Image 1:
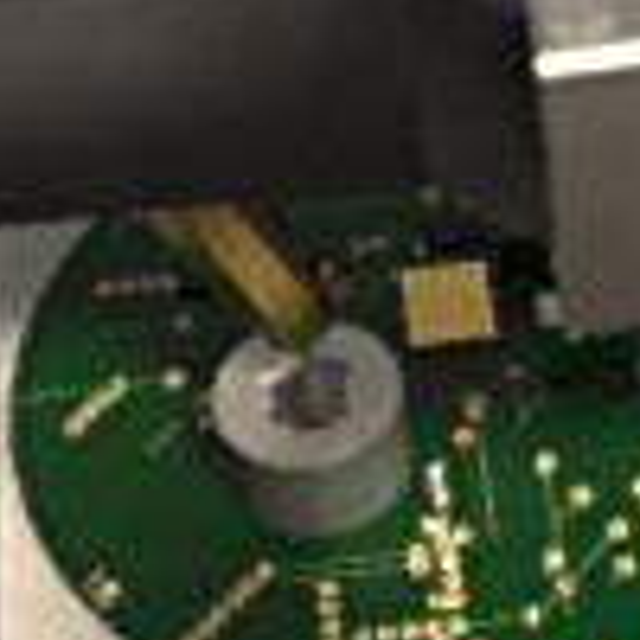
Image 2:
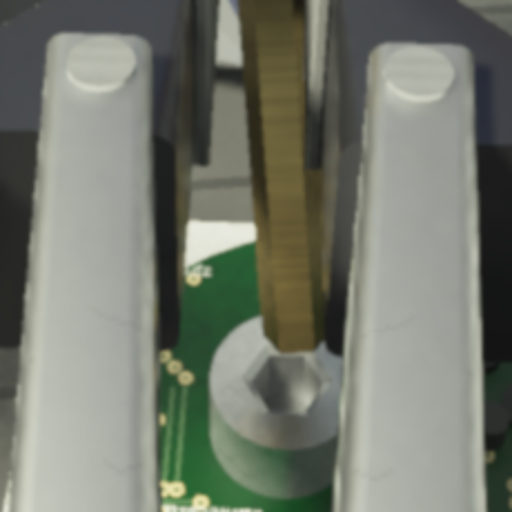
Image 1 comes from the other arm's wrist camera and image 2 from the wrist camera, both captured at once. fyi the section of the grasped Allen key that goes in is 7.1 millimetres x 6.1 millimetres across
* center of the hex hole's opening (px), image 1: [307, 392]
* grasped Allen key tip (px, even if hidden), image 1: [302, 323]
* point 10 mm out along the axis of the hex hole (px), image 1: [294, 318]
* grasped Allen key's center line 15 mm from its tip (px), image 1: [221, 234]
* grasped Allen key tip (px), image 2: [297, 337]
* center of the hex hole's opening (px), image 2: [287, 378]
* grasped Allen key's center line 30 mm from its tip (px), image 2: [279, 71]
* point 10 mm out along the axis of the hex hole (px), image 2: [290, 322]
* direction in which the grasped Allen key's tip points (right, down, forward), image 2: [0.06, 0.95, 0.30]
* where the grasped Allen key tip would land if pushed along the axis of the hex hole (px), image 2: [294, 383]
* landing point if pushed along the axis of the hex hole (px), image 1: [312, 385]

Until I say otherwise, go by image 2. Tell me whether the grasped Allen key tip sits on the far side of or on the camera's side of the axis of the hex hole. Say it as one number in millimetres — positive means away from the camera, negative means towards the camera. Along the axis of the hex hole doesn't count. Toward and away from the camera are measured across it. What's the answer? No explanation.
-0.5

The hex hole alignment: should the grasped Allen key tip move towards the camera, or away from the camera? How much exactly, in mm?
away, 0.5 mm

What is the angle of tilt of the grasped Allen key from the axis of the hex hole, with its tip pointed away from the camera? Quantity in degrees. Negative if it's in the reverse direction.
-20

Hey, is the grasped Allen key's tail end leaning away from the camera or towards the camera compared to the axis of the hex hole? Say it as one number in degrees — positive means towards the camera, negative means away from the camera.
-20

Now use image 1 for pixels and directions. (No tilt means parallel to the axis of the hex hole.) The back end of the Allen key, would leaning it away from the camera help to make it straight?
Yes
